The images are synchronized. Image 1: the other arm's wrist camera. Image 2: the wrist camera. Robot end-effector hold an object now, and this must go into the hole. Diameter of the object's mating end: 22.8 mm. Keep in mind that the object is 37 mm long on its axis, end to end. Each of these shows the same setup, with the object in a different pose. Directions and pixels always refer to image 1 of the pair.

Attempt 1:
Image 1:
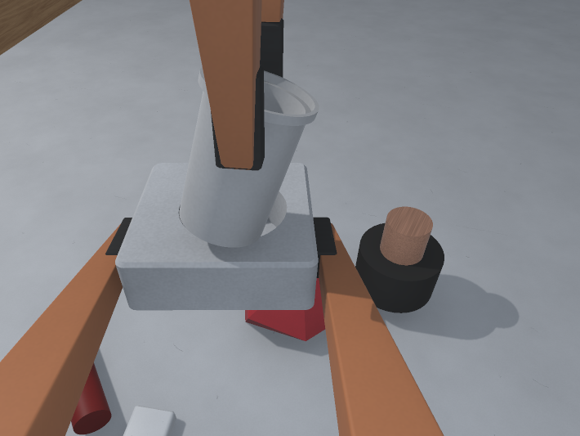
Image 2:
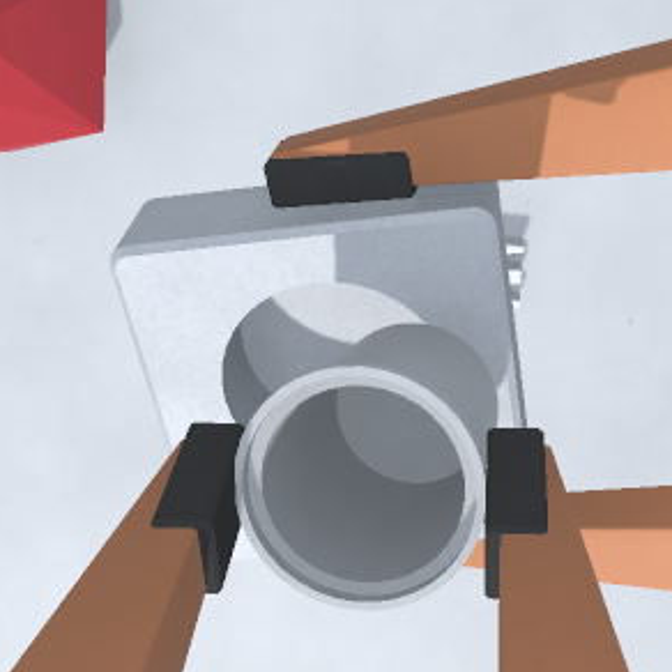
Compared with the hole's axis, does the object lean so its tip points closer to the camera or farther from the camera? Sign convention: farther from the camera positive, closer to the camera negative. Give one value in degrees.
-1.1
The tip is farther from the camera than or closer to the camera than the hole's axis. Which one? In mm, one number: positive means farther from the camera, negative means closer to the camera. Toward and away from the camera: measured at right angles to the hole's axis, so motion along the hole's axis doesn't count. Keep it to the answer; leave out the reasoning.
-10.2
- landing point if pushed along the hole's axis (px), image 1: (222, 229)
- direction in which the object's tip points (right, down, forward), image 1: [-0.30, 0.77, 0.56]

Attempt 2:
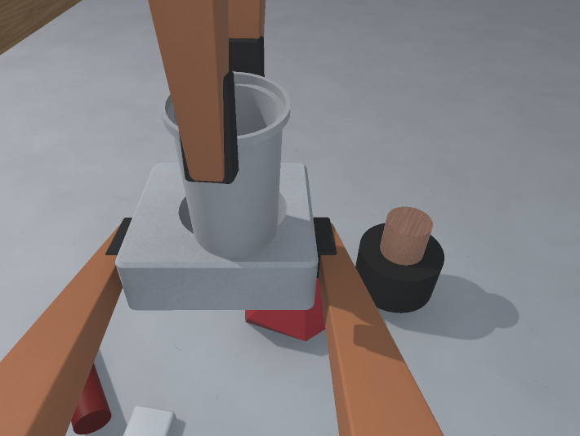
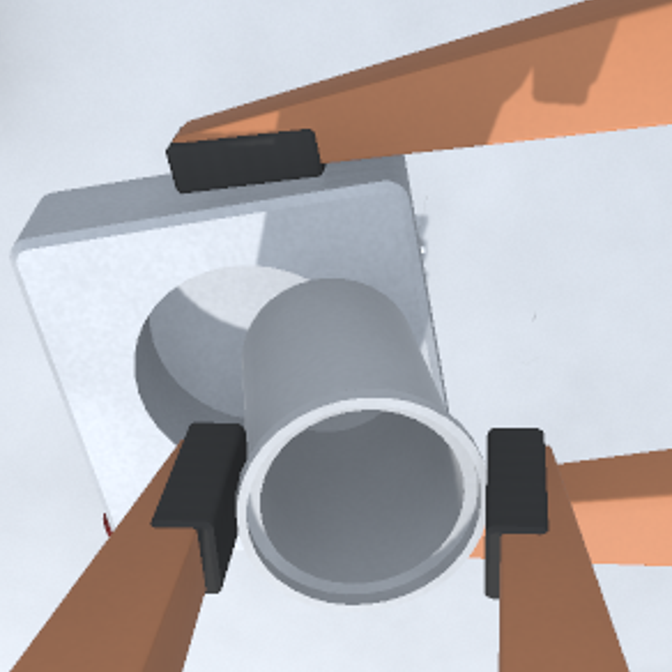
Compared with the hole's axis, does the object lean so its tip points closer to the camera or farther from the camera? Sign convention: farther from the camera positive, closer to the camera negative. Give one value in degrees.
7.1
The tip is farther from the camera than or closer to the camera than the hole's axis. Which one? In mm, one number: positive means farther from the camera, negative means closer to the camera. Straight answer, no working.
-10.5
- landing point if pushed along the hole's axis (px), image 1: (235, 229)
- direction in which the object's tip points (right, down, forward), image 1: [0.00, 0.69, 0.73]
